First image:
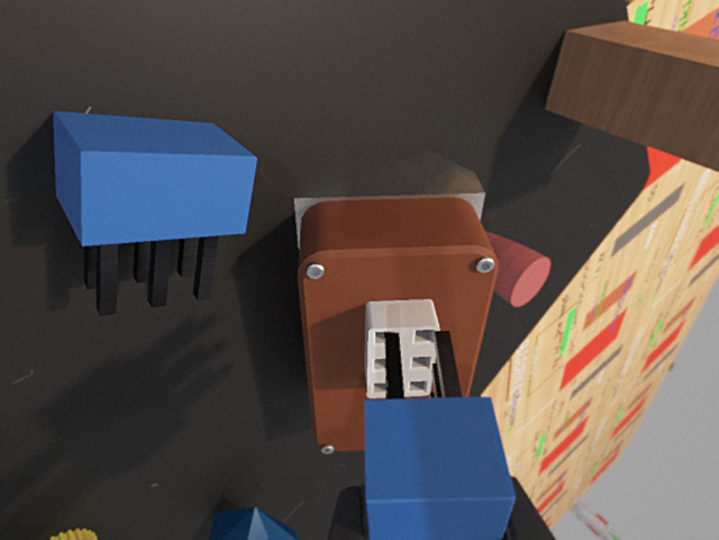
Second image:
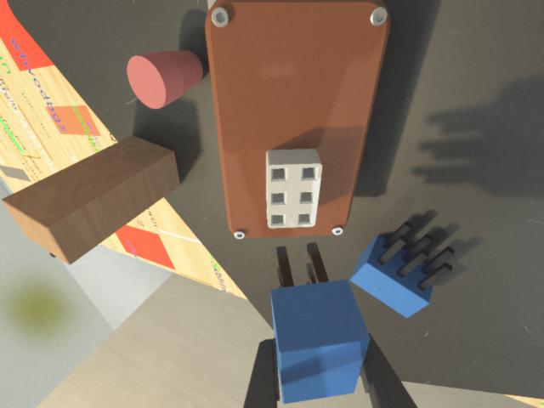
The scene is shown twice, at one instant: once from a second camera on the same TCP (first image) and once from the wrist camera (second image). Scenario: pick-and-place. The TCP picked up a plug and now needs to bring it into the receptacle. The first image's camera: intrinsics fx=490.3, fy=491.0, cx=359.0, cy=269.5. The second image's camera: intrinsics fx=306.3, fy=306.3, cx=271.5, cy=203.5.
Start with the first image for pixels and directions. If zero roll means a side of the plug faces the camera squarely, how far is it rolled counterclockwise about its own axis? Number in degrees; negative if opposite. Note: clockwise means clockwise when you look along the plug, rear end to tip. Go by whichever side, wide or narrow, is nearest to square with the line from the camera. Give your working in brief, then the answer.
Across its tip, its midline runs from (385, 369) to (445, 367)
Square to the camera, that would run from (385, 371) to (445, 365)
So it's rolled about 5° clockwise
Final answer: -5
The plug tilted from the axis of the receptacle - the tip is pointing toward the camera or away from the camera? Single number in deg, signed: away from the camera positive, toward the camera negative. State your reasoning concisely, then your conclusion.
If it were straight, the plug would be seen about 51° from end-on
It's seen about 52° from end-on
Its rear end leans 52 - 51 = 1° away from the camera, so its tip points toward the camera
Final answer: -1
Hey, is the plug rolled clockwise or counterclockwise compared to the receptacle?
Counterclockwise
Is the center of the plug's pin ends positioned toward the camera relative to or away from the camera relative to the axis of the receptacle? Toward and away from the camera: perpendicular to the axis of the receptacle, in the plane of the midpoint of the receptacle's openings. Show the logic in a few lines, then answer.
The first image: tip at (415, 368), receptacle at (401, 364)
The second image: tip at (296, 267), receptacle at (293, 198)
Let g be the gap along the axis, d the offset away from the first image's camera, and s the offset to the right in the first image
s ≈ 3.7 mm
In the first image it looks 1.5 mm out along the axis: 0.77 g + 0.63 d - 0.01 s = 1.5
In the second image it looks 28.4 mm out along the axis: 0.63 g - 0.78 d - 0.01 s = 28.4
Solving: g = 19.2 mm, d = -21.0 mm
Final answer: Toward
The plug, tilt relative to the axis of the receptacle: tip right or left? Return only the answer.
Right
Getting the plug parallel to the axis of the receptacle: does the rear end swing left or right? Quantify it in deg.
4° right
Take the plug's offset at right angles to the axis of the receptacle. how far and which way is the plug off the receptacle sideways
3.7 mm right
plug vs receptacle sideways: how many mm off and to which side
3.7 mm, right
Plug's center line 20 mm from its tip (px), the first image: (423, 439)
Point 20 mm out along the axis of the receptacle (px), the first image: (410, 419)
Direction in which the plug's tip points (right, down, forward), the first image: [0.00, -0.64, 0.77]
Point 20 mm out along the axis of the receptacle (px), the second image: (299, 231)
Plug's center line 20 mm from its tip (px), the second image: (306, 310)
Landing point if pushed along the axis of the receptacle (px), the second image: (291, 234)
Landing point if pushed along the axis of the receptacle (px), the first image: (405, 315)
